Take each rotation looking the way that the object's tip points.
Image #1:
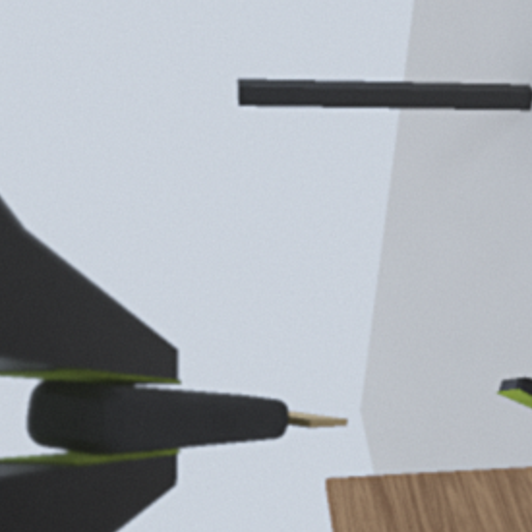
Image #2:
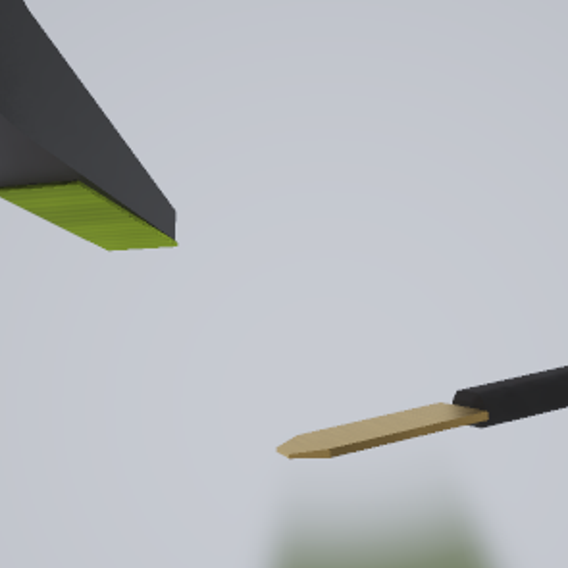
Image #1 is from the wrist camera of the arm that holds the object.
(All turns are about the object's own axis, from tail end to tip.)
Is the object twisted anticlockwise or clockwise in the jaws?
clockwise
